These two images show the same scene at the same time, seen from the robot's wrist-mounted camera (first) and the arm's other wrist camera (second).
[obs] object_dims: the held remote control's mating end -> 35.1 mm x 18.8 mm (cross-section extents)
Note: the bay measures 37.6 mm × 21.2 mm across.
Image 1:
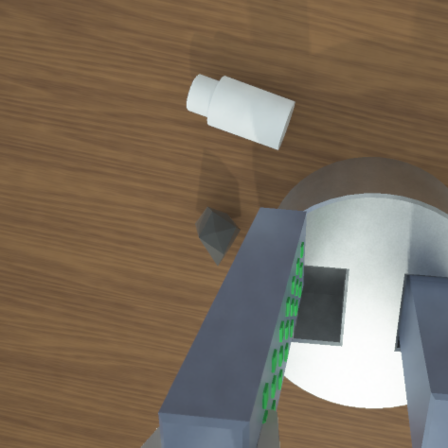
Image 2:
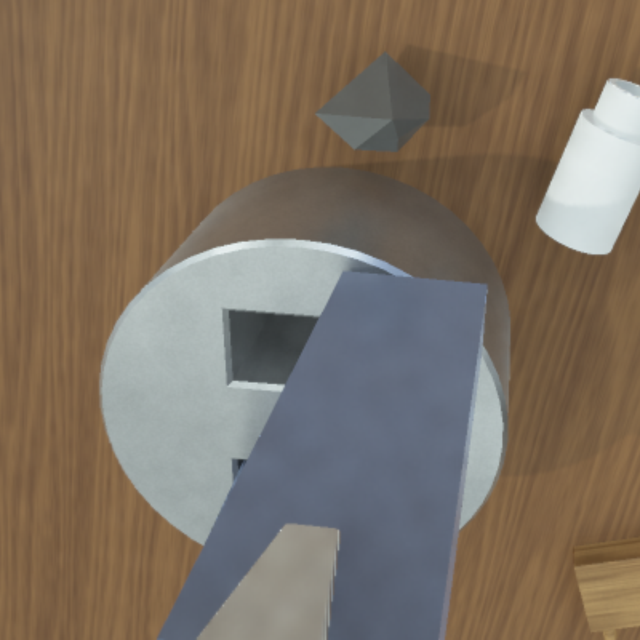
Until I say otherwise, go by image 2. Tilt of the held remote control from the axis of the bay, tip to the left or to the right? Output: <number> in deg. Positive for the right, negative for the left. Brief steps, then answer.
Tip at x=414, y=309
50 mm back along its center line: x=376, y=437
If it were straight, that would be at x=382, y=440
The difference has a component of 7.2 px to the left
At about 5.24 px/mm, that's 7.2 / 5.24 = 1.4 mm
Its back end leans asin(1.4 / 50) = 2° that way, so its tip points to the right
Answer: 2
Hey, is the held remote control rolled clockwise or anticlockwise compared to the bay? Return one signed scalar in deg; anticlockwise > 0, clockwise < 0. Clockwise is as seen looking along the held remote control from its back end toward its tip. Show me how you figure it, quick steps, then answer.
Across its tip, its midline runs from x=348, y=302 to x=480, y=315
Matched to the bay, that would run from x=348, y=302 to x=480, y=315
So it's rolled about 0°
Answer: 0
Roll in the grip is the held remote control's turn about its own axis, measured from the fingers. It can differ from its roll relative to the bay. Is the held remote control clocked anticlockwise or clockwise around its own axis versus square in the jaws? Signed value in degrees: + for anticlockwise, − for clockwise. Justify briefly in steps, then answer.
Across its tip, its midline runs from x=348, y=302 to x=480, y=315
Square in the fingers, that would run from x=348, y=302 to x=480, y=315
So it's rolled about 0°
Answer: 0
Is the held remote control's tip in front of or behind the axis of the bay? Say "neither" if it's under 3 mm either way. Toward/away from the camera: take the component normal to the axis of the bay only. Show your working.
Image 2: tip at x=414, y=309, bay at x=302, y=354
Image 1: tip at x=282, y=246, bay at x=318, y=306
Let g be the gap along the axis, d the offset away from image 2's camera, and s the offset to the right in image 2
s ≈ 22.6 mm
In image 2 it looks -20.3 mm out along the axis: 0.58 g + 0.81 d - 0.07 s = -20.3
In image 1 it looks -18.1 mm across the axis (right is positive): 0.98 d + 0.21 s = -18.1
Solving: g = 0.3 mm, d = -23.3 mm
Answer: in front
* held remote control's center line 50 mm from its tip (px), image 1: x=258, y=321
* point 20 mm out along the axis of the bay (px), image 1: x=314, y=335
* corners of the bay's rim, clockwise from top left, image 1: x=296, y=266, x=346, y=271, x=339, y=344, x=292, y=340
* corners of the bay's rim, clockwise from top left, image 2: x=227, y=312, x=376, y=325, x=374, y=395, x=231, y=383
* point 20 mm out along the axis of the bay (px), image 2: x=281, y=402
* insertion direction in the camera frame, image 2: [0.04, -0.39, 0.92]
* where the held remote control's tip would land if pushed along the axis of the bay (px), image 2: x=414, y=307
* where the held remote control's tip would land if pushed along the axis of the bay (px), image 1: x=283, y=245
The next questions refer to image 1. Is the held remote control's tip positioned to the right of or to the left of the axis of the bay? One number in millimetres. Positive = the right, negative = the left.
-20.3
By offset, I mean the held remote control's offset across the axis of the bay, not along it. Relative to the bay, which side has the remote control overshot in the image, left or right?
Left
